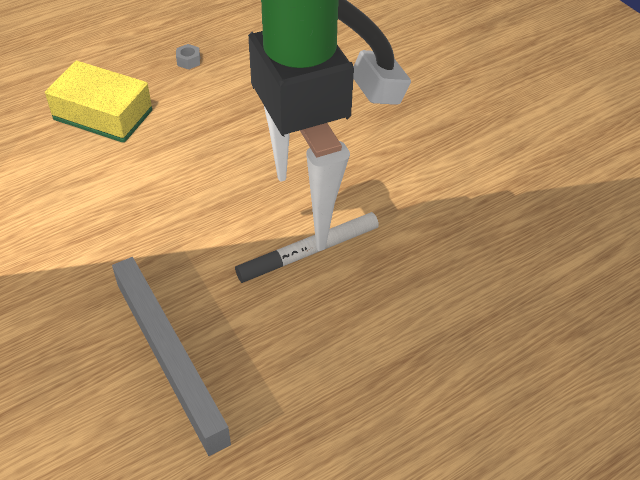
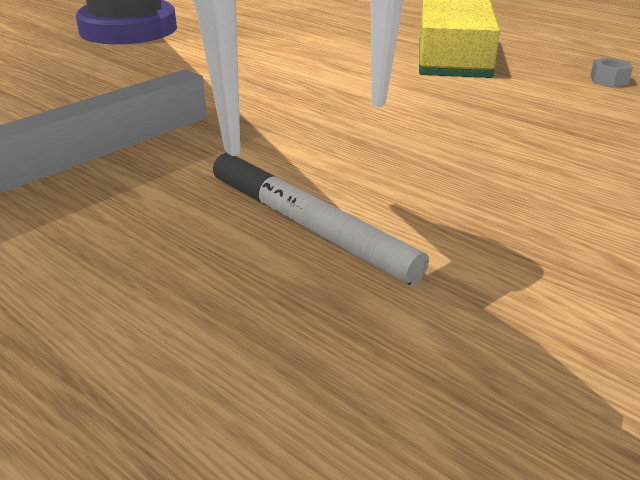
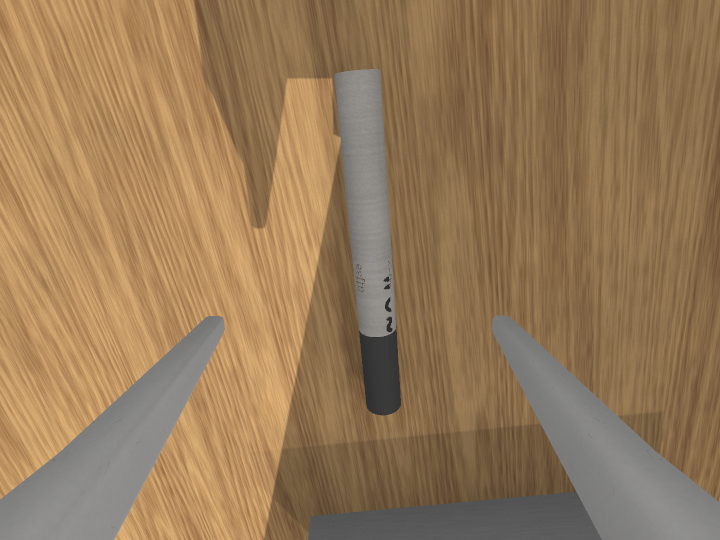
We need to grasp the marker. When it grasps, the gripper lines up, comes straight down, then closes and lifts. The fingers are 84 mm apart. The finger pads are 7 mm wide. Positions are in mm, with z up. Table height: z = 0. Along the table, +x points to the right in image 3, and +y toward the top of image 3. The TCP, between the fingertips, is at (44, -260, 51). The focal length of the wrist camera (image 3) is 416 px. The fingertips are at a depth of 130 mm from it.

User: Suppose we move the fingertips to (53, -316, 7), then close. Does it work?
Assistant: Yes

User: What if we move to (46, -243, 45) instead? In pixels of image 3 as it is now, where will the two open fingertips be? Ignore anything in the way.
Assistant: (227, 264) and (496, 264)

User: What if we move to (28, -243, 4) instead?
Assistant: (214, 230) and (422, 230)

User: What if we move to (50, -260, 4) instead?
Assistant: (270, 270) and (471, 270)

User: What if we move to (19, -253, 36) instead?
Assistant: (160, 285) and (407, 285)

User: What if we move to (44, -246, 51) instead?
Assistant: (218, 280) and (497, 280)

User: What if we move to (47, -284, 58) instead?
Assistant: (235, 402) and (500, 401)

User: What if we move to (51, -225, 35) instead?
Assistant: (248, 203) and (512, 203)

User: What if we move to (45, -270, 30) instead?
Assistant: (247, 321) and (474, 321)
